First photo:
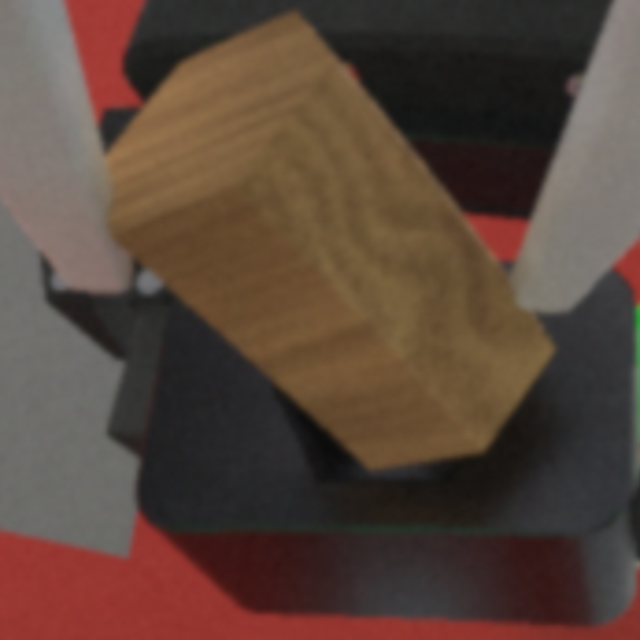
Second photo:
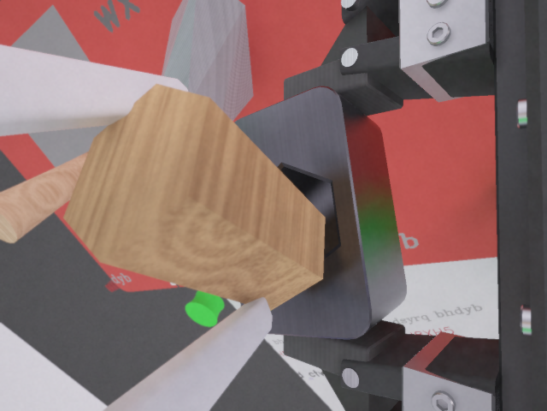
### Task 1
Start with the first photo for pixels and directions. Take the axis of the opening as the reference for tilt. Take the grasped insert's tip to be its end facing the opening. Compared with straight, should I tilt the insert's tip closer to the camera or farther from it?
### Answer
Farther from the camera.
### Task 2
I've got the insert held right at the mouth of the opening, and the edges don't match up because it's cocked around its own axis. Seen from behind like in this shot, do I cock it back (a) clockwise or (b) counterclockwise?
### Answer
b
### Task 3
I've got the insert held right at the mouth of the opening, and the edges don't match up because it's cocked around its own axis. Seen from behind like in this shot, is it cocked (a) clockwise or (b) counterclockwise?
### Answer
a
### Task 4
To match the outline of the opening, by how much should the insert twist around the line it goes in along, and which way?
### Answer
Anticlockwise, 2°.
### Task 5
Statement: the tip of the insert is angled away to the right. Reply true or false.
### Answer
true
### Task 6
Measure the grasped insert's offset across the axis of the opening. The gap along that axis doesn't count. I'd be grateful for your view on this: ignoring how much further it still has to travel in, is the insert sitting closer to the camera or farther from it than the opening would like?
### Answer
closer
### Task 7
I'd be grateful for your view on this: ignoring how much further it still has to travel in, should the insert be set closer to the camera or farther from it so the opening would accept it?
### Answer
farther
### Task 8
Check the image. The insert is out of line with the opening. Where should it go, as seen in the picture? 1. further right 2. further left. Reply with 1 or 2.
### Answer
2
